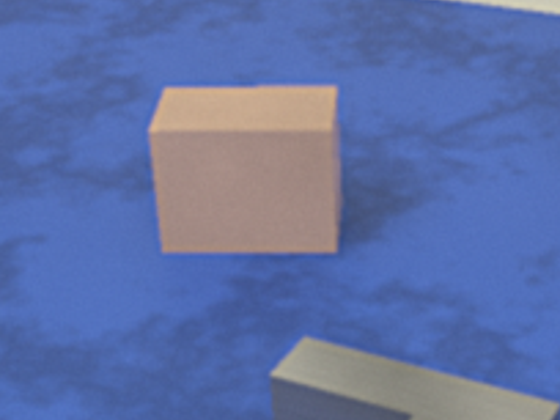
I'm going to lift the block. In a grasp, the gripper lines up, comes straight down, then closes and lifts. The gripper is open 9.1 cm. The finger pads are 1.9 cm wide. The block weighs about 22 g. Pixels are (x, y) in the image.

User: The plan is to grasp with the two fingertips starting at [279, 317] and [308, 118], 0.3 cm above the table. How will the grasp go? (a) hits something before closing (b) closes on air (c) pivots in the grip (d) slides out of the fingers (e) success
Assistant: e
